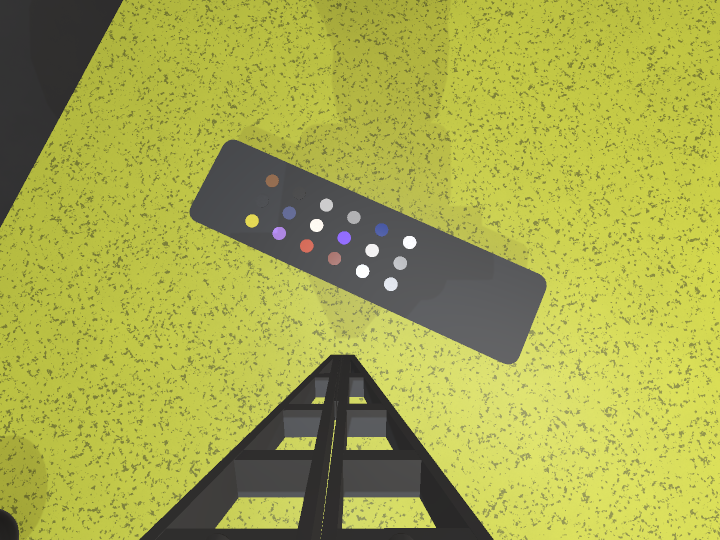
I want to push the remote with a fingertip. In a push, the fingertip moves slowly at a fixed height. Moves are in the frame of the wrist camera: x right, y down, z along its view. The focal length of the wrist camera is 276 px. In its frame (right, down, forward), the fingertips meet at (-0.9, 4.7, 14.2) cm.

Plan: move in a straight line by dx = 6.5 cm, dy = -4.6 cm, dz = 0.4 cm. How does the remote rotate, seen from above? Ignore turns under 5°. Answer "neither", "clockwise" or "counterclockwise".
counterclockwise

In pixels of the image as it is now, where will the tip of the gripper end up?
(465, 273)

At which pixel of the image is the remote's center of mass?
(364, 250)

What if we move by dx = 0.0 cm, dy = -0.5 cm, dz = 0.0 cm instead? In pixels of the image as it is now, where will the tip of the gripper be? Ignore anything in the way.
(342, 353)
